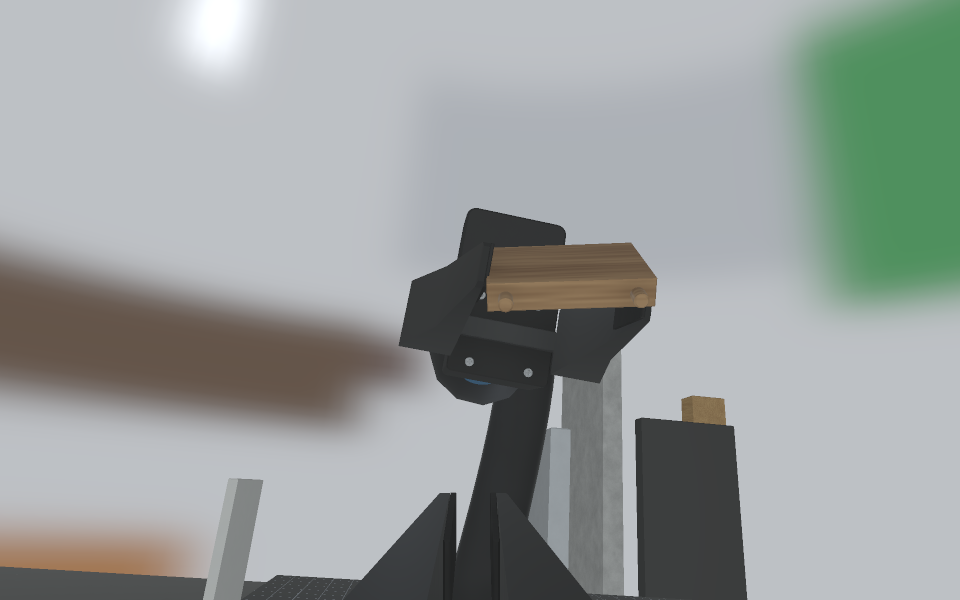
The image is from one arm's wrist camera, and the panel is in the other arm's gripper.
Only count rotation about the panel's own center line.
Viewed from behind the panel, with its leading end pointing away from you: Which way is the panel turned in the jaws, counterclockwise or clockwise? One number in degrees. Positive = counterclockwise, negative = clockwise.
-15

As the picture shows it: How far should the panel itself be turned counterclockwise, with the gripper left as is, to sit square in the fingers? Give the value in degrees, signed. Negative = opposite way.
-15

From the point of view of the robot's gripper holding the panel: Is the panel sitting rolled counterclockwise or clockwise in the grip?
Clockwise

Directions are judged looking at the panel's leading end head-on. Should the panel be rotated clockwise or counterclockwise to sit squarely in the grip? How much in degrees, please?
Clockwise, 15 degrees
